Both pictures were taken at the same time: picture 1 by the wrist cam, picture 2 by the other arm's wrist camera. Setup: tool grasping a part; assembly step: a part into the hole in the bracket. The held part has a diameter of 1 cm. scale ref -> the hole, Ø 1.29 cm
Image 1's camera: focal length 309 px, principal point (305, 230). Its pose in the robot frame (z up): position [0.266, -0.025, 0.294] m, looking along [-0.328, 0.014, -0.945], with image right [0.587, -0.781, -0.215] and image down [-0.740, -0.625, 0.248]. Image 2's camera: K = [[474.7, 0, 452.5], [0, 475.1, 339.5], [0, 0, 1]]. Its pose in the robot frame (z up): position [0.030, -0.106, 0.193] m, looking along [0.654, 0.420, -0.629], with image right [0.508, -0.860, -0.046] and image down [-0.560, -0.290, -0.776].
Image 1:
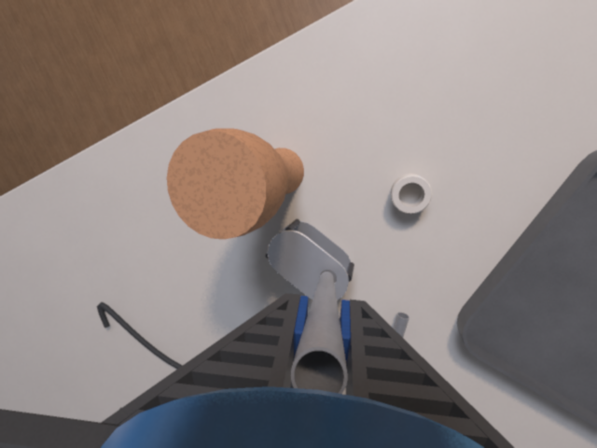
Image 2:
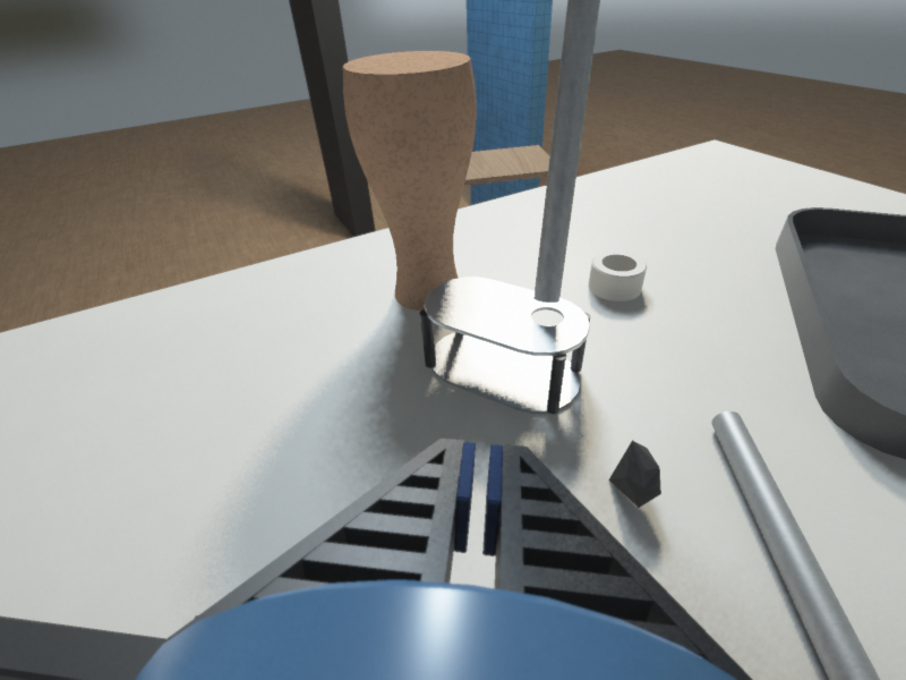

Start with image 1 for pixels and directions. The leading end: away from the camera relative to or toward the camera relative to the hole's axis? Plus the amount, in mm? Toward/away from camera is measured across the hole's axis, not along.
toward, 2.0 mm

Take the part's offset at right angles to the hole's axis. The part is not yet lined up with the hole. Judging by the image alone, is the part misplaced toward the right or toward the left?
Toward the left

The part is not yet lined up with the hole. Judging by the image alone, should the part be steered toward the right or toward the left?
Toward the right

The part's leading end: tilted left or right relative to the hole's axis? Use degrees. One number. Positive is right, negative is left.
-2

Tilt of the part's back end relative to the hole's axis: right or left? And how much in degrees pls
right, 2 degrees

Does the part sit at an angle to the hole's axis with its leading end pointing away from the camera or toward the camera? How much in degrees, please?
away, 19 degrees

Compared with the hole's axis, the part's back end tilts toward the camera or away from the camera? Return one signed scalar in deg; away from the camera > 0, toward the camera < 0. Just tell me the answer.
-19
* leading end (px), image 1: (326, 278)
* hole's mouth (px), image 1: (328, 277)
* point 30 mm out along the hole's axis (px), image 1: (321, 296)
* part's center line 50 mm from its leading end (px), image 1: (325, 287)
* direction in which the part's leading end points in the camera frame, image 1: [0.08, 0.05, 1.00]
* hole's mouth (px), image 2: (547, 316)
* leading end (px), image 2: (546, 299)
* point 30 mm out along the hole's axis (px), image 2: (554, 246)
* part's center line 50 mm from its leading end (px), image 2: (563, 160)
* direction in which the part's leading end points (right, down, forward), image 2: [-0.05, 0.94, 0.35]
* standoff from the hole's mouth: 6.3 mm
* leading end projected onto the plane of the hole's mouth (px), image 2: (545, 312)
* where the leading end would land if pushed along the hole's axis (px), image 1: (327, 275)

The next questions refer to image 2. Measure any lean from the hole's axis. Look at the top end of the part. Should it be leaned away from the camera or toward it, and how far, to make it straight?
Toward the camera, 19 degrees

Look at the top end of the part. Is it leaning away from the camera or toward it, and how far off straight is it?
Away from the camera, 19 degrees
